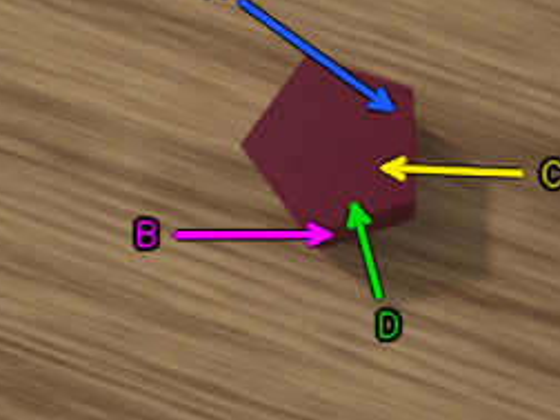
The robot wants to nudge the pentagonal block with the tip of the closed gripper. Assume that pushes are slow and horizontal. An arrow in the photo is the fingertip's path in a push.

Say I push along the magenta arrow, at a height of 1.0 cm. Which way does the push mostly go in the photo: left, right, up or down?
right

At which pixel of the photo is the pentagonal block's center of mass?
(341, 157)

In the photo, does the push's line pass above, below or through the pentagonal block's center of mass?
Below it

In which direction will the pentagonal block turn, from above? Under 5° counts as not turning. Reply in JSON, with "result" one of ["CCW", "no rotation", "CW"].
{"result": "CCW"}
